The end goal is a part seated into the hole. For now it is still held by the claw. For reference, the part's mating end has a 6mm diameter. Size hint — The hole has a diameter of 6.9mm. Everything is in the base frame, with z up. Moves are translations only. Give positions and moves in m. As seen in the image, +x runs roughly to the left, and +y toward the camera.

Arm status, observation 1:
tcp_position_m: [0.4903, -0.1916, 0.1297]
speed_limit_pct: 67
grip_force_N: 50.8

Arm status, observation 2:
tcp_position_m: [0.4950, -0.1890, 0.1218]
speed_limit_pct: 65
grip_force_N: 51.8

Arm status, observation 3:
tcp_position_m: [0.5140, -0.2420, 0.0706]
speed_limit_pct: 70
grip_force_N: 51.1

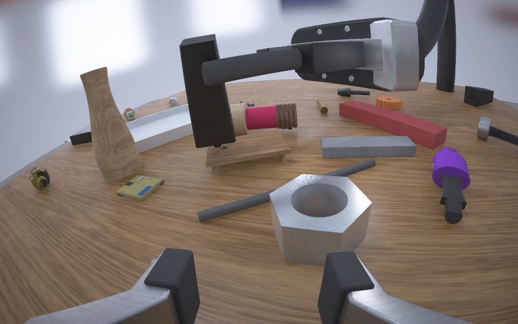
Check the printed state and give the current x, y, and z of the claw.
[0.5140, -0.2420, 0.0706]
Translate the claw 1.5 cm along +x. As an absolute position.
[0.5290, -0.2420, 0.0706]
